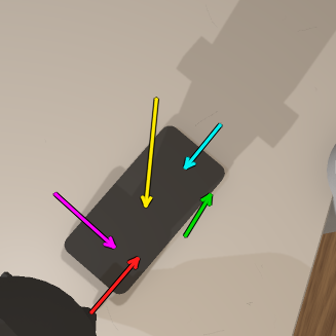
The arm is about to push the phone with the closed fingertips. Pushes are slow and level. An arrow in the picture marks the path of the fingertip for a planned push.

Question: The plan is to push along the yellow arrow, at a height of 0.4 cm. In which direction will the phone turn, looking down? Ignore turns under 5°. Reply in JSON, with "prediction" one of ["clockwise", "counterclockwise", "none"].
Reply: {"prediction": "clockwise"}
